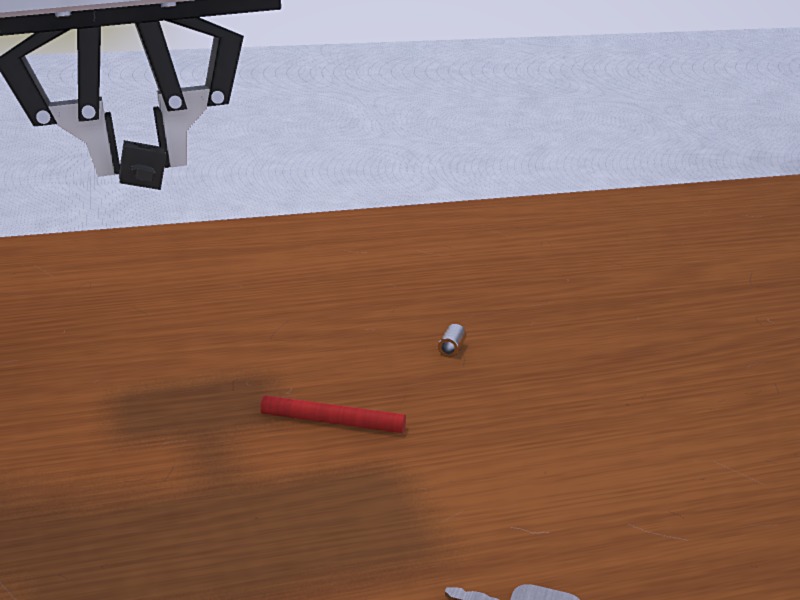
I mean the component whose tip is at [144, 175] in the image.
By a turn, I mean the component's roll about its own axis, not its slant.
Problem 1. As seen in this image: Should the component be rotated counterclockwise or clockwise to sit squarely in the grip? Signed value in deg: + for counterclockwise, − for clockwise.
18
